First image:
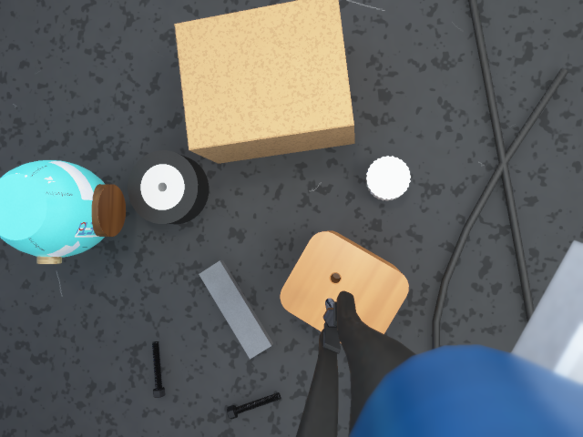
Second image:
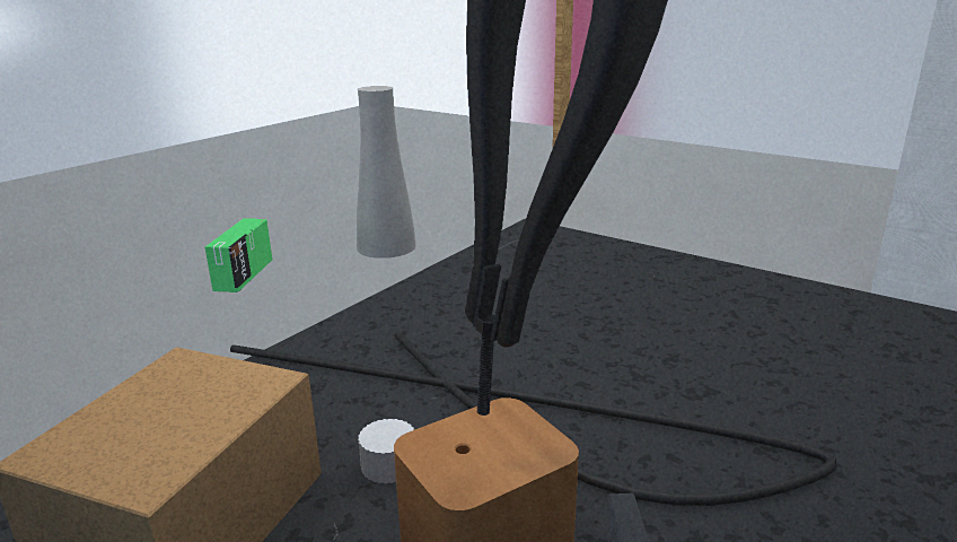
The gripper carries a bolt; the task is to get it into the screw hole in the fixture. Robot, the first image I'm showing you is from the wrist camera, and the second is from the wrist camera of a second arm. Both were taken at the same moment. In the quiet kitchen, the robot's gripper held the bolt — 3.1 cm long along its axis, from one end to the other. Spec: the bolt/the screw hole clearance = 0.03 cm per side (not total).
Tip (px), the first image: [329, 302]
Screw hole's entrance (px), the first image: [335, 278]
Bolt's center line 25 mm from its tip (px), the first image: [332, 315]
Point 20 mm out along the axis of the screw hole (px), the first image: [333, 283]
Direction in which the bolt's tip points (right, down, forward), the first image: [0.03, 0.00, 1.00]
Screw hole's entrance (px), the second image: [462, 448]
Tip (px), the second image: [483, 412]
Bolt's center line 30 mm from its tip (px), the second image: [488, 319]
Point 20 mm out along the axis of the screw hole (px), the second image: [461, 394]
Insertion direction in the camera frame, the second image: [0.01, 0.92, 0.39]
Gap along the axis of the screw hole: 17 mm
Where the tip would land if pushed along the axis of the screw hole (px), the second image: [483, 458]
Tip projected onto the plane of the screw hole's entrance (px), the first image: [332, 296]
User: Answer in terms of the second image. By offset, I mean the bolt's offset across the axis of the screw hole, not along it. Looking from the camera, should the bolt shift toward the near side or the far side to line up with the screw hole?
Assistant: Far side
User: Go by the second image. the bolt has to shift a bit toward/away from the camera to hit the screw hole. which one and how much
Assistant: away, 5 mm
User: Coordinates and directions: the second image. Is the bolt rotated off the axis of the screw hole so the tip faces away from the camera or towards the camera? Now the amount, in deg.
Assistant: Towards, 5°
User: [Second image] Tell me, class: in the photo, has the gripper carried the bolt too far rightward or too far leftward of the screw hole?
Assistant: It has carried it too far rightward.
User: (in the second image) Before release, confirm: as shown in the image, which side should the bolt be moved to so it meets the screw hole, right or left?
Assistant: Left
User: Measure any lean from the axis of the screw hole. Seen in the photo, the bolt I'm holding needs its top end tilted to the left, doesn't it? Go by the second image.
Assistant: Yes
